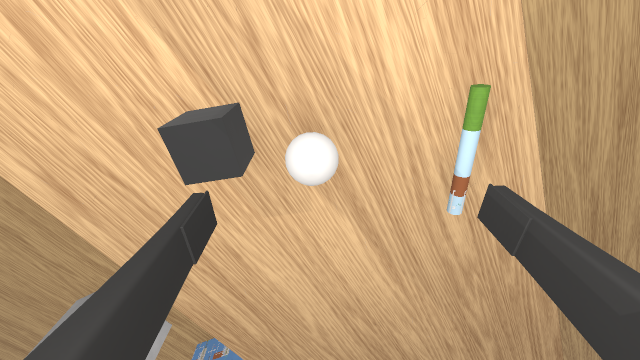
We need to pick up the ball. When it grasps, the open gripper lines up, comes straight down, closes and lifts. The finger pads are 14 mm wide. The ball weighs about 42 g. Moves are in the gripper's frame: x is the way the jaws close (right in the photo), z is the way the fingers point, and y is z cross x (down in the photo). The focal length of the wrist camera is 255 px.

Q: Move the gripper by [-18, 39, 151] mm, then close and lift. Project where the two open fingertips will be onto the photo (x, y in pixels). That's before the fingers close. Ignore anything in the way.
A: [259, 148] and [359, 146]

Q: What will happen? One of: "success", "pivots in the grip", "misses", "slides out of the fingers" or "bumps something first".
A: success

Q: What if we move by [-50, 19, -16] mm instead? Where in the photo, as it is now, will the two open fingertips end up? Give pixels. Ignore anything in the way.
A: [58, 287] and [342, 279]

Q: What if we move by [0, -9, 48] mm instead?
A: [242, 136] and [432, 131]

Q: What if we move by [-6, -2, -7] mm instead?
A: [184, 215] and [479, 208]
